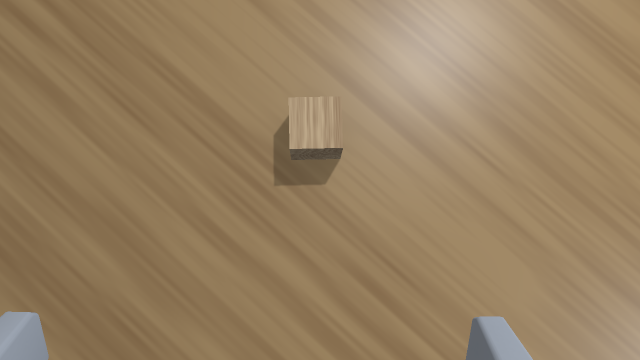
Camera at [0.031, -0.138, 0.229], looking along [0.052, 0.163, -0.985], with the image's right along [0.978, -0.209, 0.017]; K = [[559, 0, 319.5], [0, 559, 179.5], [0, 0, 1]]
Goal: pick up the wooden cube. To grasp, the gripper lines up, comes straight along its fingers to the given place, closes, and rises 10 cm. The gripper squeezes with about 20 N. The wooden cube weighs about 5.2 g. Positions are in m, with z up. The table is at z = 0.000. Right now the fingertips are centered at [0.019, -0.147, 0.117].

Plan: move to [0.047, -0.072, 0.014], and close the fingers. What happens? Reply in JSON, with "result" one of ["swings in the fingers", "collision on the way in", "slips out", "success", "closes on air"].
{"result": "success"}

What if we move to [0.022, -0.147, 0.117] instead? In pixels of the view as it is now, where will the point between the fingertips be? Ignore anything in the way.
[277, 333]

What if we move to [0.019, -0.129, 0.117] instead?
[240, 246]

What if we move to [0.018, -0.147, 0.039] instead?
[279, 312]

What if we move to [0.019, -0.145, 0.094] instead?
[265, 319]

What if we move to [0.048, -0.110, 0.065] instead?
[348, 170]
